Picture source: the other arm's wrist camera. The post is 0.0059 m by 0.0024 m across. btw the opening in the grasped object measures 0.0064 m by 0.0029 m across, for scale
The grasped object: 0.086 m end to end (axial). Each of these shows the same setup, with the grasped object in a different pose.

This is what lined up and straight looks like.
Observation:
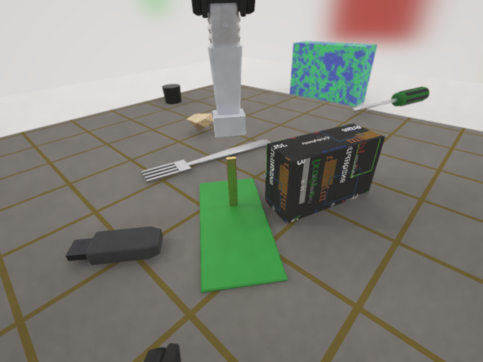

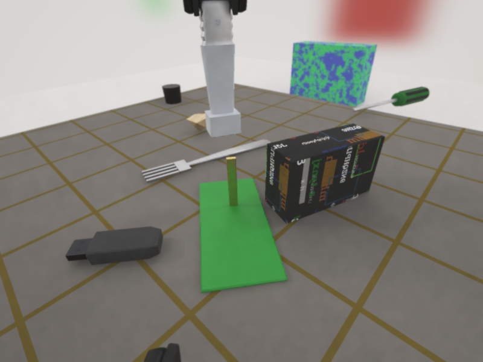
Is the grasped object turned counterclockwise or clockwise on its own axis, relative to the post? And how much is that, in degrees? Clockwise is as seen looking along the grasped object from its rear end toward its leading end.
Counterclockwise, 10°
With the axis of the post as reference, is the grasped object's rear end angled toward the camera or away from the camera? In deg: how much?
Away, 2°
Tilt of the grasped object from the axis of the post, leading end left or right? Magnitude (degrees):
0°
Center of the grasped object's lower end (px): (223, 131)
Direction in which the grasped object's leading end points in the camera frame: [0.03, 0.85, 0.52]
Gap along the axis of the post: 18 mm

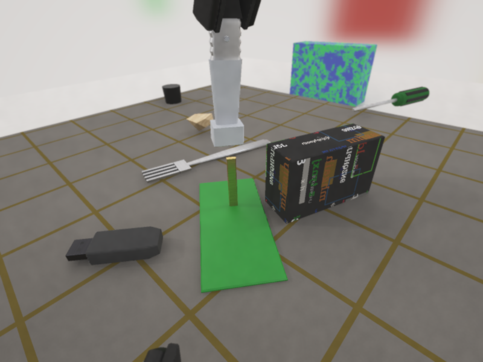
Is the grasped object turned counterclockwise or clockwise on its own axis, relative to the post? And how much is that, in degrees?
Counterclockwise, 6°
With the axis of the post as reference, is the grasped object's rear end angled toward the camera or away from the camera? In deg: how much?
0°
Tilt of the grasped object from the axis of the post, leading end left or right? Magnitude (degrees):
Left, 2°
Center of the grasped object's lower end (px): (227, 141)
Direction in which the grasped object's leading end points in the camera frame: [-0.01, 0.84, 0.54]
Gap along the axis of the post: 11 mm

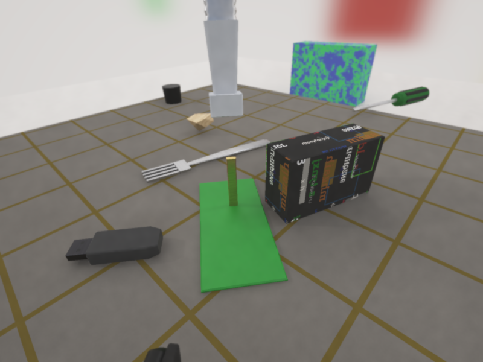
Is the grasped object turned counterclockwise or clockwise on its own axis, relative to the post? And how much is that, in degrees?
Clockwise, 1°
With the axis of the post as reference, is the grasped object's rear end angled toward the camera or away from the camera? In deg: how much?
Away, 7°
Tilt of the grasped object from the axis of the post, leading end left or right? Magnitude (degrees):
0°
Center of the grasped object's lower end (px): (226, 114)
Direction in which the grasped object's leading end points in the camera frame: [0.03, 0.90, 0.43]
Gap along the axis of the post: 28 mm
